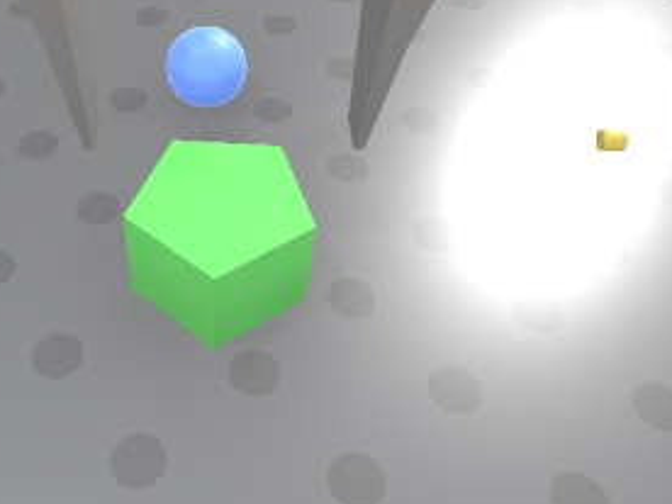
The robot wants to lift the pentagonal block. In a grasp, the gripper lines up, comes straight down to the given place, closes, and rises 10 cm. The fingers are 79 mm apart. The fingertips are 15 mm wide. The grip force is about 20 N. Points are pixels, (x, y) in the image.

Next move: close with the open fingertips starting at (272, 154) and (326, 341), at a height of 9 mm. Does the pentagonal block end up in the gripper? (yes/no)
yes
